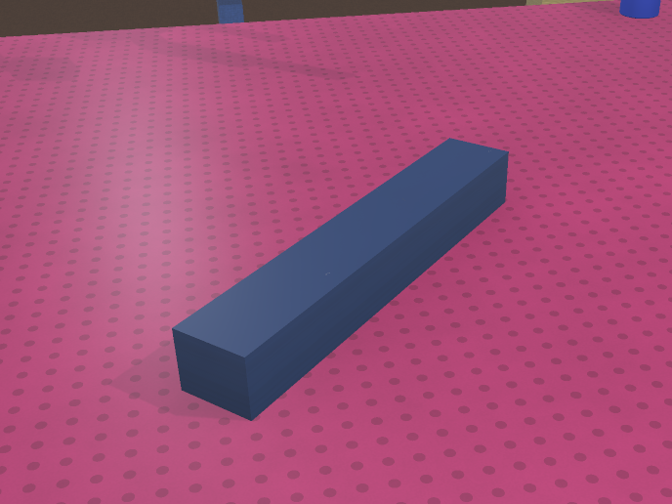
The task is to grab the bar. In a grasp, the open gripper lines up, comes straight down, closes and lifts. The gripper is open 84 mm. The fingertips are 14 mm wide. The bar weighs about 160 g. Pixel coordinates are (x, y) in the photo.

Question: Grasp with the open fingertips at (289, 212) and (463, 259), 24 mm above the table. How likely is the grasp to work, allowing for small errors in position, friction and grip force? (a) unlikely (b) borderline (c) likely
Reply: c
